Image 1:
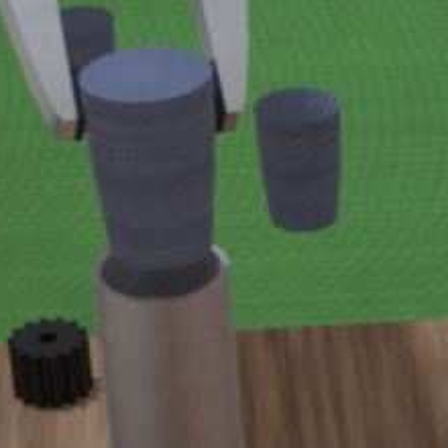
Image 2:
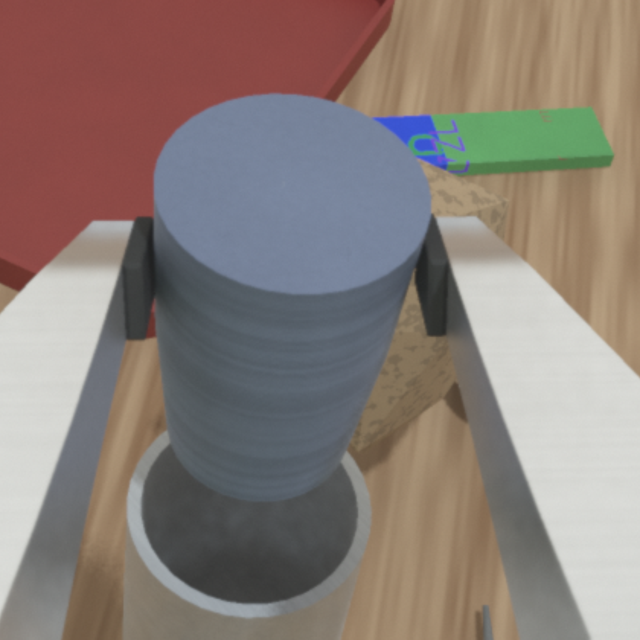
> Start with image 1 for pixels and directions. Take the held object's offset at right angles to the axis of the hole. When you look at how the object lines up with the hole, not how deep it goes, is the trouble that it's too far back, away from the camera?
No
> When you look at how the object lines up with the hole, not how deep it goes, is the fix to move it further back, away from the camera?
Yes
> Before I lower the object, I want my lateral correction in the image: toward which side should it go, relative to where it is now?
The left.
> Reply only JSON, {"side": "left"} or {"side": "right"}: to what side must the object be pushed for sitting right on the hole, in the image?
{"side": "left"}
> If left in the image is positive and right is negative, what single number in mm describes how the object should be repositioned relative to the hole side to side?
+0.7 mm
